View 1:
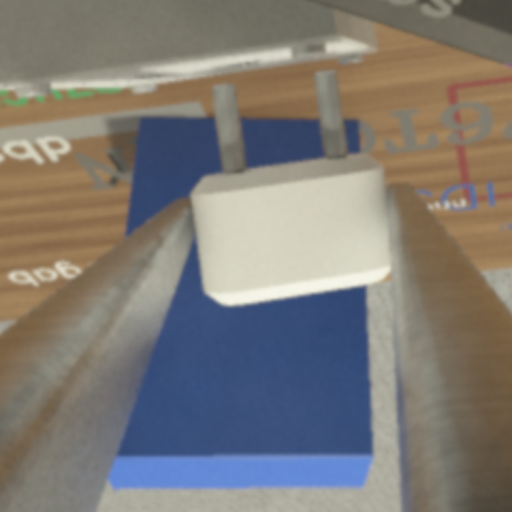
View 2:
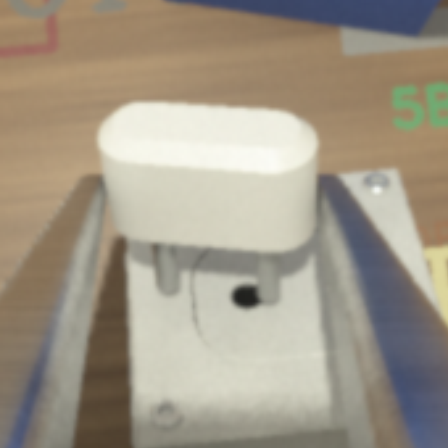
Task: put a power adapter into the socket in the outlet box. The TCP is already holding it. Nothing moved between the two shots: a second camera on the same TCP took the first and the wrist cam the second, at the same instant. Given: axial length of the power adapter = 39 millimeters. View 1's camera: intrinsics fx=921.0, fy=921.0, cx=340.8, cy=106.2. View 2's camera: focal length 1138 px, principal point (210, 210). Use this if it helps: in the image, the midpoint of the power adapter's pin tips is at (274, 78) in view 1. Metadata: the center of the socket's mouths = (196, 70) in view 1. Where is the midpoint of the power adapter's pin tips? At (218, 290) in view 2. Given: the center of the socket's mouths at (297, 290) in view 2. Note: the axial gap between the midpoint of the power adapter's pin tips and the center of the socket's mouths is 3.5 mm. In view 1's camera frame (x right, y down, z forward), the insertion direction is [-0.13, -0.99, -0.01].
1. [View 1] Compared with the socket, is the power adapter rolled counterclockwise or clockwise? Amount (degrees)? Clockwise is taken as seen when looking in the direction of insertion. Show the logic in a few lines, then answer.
Across its tip, its midline runs from (211, 86) to (335, 69)
Matched to the socket, that would run from (214, 86) to (335, 69)
So it's rolled about 15° clockwise
So: Clockwise, 15°

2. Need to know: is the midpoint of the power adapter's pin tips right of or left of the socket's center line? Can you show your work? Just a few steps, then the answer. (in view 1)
Tip at (274, 78), socket at (196, 70)
Gap along the axis ≈ 3.5 mm
Pushed straight in, it lands at (271, 59)
Its miss has a component of 76.6 px right
Scale that way ≈ 5.38 px/mm
Offset = 76.6 / 5.38 = 14.2 mm
So: Right

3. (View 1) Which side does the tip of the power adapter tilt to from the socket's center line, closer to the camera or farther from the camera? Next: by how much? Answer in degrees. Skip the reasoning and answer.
0°

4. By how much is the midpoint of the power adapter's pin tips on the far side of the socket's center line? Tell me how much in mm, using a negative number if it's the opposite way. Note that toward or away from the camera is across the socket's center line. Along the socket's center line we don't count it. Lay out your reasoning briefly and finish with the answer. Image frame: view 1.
View 1: tip at (274, 78), socket at (196, 70)
View 2: tip at (218, 290), socket at (297, 290)
Let g be the gap along the axis, d the offset away from view 1's camera, and s the offset to the right in view 1
s ≈ 14.2 mm
In view 1 it looks 3.3 mm out along the axis: 1.0 g + 0.05 d = 3.3
In view 2 it looks 0.1 mm out along the axis: 0.67 g + 0.74 d + 0.08 s = 0.1
Solving: g = 3.5 mm, d = -4.6 mm
So: -4.6

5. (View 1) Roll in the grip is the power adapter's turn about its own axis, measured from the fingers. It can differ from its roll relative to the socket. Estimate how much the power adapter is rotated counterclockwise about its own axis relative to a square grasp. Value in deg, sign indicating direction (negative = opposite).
-10
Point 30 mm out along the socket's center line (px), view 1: (217, 227)
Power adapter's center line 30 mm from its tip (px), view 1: (296, 238)
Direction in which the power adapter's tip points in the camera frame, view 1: [-0.13, -0.99, -0.01]
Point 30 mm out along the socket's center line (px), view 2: (297, 171)
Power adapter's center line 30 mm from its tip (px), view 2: (208, 168)
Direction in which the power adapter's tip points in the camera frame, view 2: [0.06, 0.72, 0.69]
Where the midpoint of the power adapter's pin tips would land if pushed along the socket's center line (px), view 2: (219, 302)
